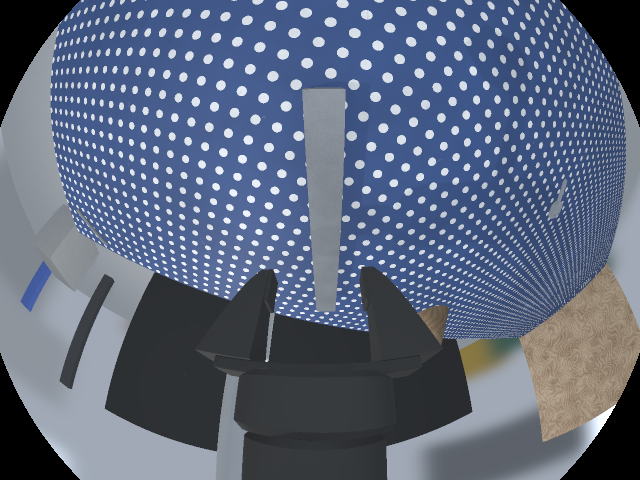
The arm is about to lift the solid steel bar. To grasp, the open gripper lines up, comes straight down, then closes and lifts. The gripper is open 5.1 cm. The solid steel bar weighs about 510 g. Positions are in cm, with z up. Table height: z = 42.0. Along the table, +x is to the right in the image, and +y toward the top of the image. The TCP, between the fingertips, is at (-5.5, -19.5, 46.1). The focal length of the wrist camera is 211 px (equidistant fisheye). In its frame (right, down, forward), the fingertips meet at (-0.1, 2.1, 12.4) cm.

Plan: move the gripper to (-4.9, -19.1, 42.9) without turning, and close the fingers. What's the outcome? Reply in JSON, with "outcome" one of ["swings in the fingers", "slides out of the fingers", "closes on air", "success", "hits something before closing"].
{"outcome": "success"}

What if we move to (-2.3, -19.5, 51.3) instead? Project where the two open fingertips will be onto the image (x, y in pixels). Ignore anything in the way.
(329, 361) and (430, 350)

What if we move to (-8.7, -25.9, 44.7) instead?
(255, 304) and (310, 305)
